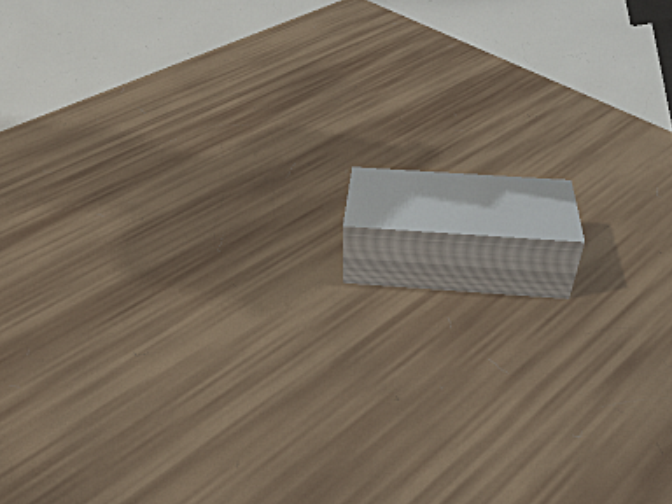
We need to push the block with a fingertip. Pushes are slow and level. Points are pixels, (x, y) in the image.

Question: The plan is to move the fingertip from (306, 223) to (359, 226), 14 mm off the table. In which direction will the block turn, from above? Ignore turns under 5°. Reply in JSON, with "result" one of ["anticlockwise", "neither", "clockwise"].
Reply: {"result": "neither"}
